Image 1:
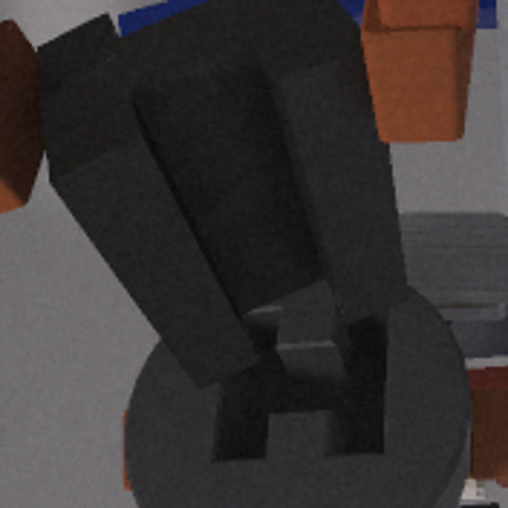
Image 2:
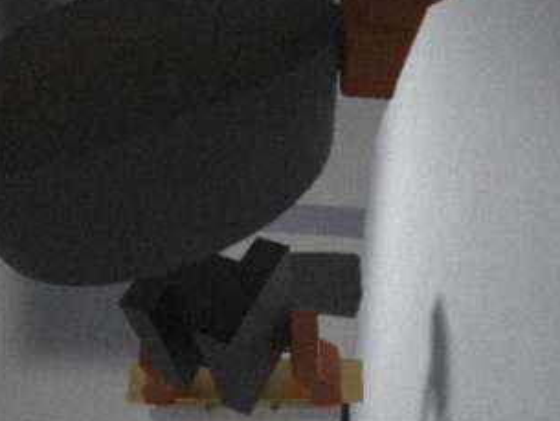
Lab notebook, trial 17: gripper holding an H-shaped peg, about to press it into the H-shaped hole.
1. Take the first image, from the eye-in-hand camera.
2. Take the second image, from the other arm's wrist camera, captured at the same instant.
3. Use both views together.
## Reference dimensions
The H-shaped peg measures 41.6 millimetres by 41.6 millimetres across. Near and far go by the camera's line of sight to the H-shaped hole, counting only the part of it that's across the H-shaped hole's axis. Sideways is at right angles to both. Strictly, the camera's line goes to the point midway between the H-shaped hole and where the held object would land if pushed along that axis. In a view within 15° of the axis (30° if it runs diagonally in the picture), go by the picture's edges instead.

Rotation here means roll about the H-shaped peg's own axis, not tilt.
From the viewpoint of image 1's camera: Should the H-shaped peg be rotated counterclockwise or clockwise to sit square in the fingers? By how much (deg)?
Clockwise, 24°
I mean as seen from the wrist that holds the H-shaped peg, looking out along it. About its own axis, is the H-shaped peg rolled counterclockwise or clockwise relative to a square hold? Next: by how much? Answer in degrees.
Counterclockwise, 24°
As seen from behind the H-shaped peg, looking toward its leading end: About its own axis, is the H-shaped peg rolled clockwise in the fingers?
No
